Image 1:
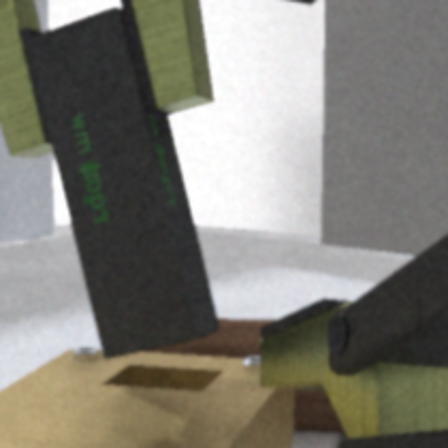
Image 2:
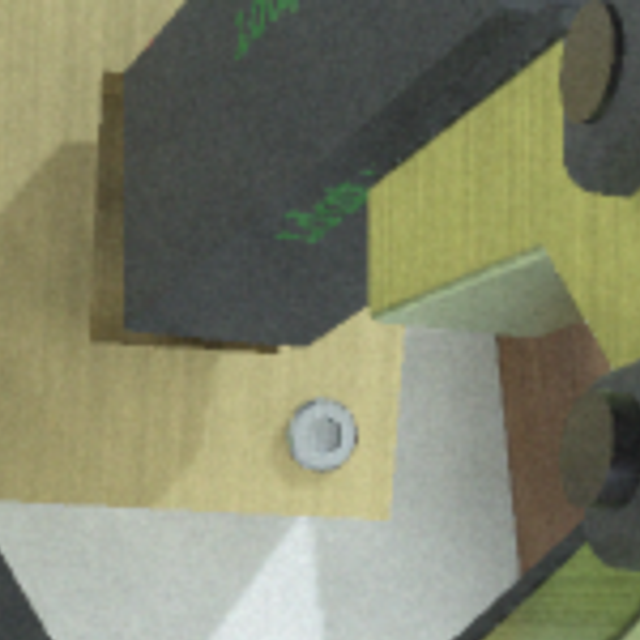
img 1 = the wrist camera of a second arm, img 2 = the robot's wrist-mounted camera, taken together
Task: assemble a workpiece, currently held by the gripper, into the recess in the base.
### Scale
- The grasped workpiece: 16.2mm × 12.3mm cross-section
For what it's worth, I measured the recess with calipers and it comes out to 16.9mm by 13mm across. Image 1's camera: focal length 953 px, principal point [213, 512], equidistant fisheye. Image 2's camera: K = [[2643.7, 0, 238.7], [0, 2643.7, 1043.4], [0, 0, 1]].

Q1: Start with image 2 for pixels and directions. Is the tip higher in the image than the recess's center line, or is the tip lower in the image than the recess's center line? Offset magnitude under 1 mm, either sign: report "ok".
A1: ok

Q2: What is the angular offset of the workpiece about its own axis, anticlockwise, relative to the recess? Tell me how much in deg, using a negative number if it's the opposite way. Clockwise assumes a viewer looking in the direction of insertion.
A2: -1

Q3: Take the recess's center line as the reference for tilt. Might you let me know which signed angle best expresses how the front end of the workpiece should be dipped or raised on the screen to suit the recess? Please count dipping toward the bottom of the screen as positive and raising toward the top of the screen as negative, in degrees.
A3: -15°

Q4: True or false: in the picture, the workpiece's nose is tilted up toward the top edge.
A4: False

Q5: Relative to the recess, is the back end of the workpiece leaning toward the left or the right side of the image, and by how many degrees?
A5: Toward the right side, 7 degrees

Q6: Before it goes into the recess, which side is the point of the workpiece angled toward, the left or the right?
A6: It's angled toward the left.
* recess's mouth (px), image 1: [163, 377]
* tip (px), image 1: [163, 345]
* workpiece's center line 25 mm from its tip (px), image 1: [127, 196]
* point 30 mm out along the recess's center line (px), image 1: [160, 194]
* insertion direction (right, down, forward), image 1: [0.00, 0.92, 0.40]
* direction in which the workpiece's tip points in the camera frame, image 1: [0.23, 0.94, 0.24]
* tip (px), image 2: [214, 213]
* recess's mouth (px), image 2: [192, 215]
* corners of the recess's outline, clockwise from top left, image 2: [101, 70], [297, 88], [279, 354], [88, 342]
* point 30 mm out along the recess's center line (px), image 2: [312, 200]
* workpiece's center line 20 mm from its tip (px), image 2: [330, 109]
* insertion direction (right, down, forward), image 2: [-0.24, -0.26, 0.93]
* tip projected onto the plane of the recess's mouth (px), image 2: [195, 216]
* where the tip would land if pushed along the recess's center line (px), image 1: [164, 377]
